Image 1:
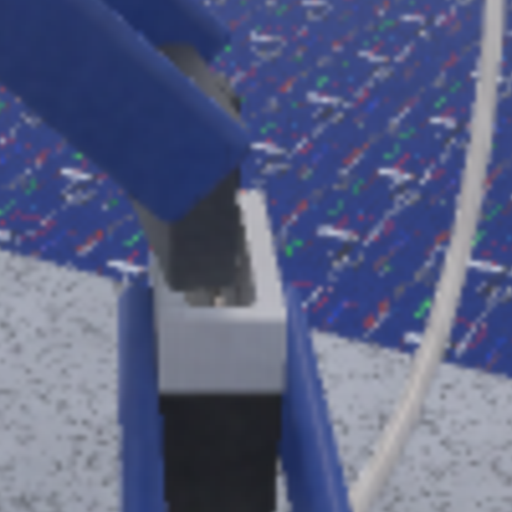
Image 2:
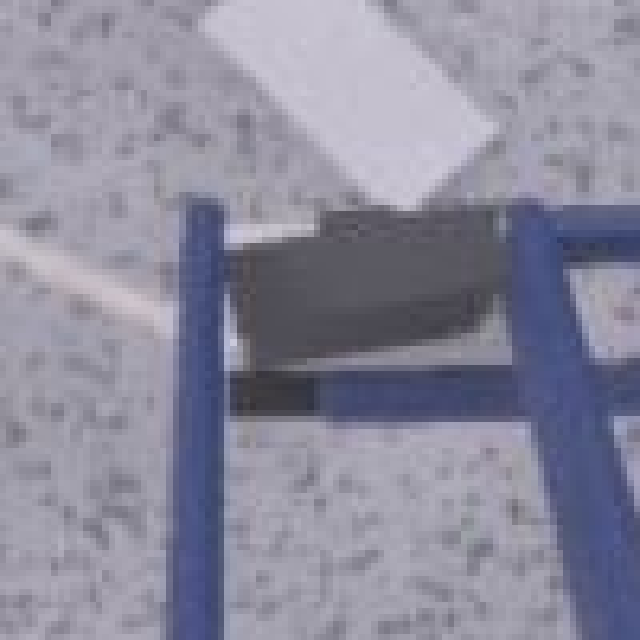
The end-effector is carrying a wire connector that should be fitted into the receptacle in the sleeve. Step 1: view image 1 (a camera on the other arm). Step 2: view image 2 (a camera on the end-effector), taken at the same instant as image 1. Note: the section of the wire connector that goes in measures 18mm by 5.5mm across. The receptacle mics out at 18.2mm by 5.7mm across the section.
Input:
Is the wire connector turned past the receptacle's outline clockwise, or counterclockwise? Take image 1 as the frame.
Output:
counterclockwise
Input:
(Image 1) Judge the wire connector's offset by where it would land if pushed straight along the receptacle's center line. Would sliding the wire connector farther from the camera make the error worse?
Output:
Yes
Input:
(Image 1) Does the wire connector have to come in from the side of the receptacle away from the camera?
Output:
Yes
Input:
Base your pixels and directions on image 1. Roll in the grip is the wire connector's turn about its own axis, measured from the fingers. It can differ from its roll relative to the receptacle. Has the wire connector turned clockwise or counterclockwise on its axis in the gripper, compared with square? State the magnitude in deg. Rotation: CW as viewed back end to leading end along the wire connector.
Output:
10° counterclockwise
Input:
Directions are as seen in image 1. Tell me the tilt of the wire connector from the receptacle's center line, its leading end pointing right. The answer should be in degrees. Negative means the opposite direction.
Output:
0
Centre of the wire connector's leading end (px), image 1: (179, 241)
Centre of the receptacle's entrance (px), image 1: (214, 251)
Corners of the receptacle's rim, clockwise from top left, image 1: (176, 202), (240, 202), (258, 305), (185, 306)
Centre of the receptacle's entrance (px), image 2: (375, 284)
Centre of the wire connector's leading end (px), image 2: (358, 319)
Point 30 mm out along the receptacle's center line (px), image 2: (406, 143)
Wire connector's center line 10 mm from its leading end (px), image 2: (364, 281)
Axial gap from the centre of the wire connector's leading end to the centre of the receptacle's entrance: 0 mm
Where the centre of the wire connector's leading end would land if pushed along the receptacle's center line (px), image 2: (358, 320)
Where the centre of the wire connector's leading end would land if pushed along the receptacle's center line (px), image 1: (179, 243)
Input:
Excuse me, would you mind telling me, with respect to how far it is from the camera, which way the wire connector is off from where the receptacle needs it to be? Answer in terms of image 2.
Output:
Too near the camera
